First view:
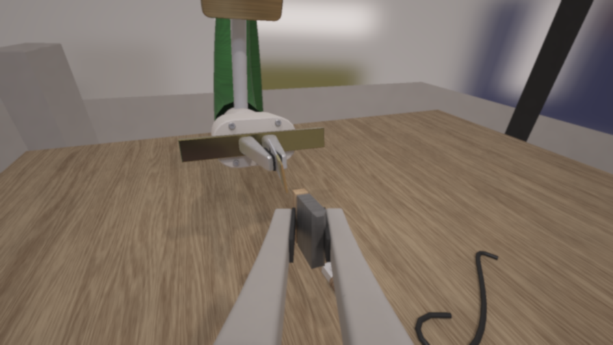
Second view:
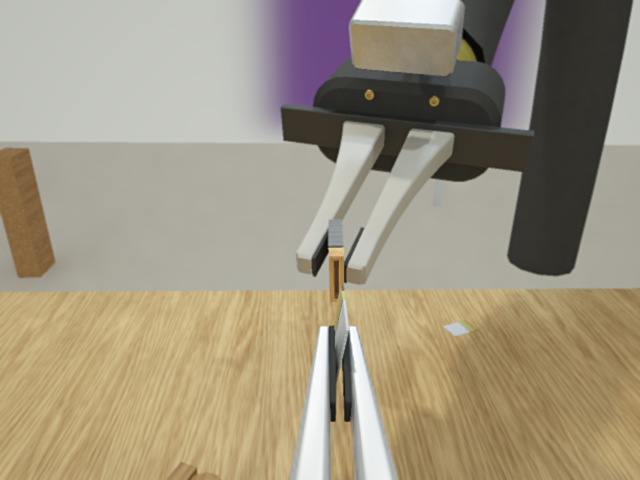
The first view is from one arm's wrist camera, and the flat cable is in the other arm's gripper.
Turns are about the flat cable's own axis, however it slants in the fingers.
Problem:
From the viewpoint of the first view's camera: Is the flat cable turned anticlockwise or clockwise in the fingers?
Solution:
anticlockwise
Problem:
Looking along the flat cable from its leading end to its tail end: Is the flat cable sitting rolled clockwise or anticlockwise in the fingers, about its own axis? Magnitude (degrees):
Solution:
anticlockwise, 10°
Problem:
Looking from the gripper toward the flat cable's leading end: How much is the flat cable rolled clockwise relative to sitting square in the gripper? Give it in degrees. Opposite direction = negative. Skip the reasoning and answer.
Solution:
10
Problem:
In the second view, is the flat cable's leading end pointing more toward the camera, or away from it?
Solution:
away
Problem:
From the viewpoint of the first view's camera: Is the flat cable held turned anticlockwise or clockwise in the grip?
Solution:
anticlockwise
